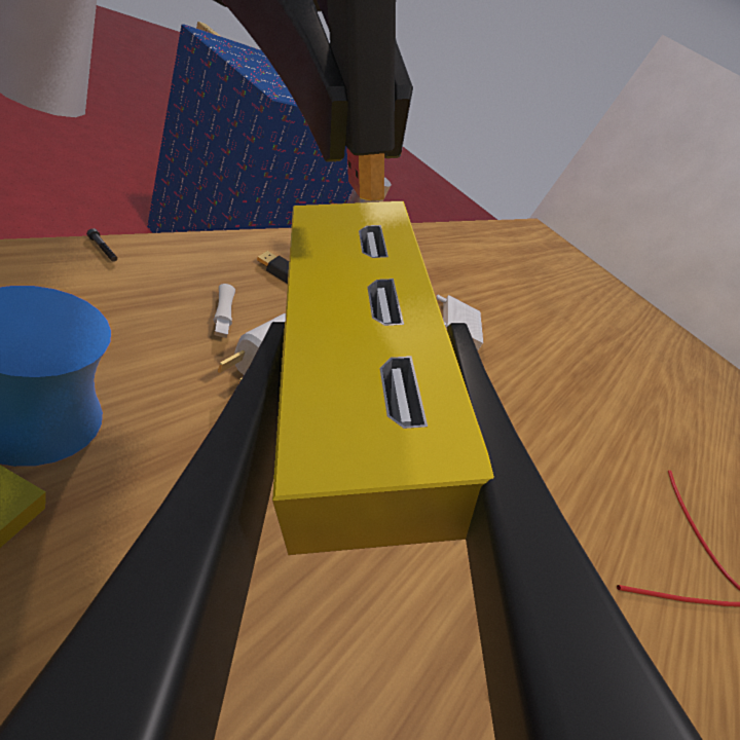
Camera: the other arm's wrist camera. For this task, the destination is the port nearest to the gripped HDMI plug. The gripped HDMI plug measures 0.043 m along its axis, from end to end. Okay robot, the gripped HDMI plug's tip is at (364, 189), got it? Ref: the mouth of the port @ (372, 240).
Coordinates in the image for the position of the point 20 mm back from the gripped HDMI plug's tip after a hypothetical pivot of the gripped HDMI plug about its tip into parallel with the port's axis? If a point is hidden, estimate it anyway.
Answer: (363, 78)
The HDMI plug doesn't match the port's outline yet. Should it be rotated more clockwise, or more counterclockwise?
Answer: It should be rotated more clockwise.
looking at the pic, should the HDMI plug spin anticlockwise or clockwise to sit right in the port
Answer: clockwise
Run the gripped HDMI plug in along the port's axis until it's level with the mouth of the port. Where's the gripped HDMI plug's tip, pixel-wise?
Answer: (365, 241)
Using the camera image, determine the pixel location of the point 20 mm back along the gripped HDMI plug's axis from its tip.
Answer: (361, 77)
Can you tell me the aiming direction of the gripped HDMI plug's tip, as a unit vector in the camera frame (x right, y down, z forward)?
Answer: [0.02, 0.75, 0.66]
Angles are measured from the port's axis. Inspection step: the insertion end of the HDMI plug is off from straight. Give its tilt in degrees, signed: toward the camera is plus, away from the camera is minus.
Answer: 3°
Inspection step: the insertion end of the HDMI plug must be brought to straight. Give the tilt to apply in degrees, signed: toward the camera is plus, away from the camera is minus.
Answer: -3°
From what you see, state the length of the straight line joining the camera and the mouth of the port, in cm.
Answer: 10.8 cm
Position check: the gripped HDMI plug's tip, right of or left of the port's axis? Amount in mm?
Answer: 1.7 mm left
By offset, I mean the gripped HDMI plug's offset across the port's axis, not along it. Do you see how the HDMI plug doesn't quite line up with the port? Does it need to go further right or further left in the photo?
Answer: It needs to go further right.
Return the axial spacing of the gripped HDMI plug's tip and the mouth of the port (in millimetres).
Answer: 11.9
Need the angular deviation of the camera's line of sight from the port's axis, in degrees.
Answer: 62
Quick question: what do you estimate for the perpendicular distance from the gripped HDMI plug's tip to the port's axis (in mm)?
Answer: 1.7
